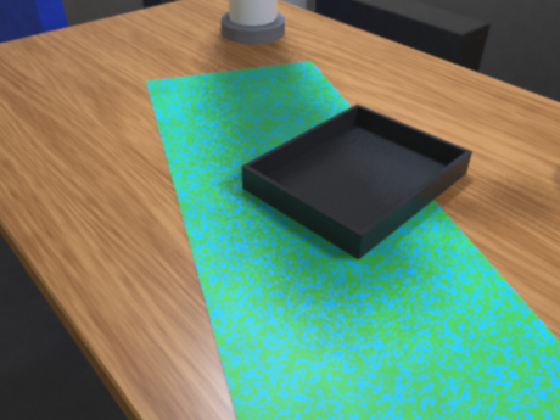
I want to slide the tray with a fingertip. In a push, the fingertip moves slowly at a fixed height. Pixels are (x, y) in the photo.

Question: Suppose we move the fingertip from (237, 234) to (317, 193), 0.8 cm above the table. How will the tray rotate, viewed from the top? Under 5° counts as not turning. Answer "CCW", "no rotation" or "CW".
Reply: no rotation
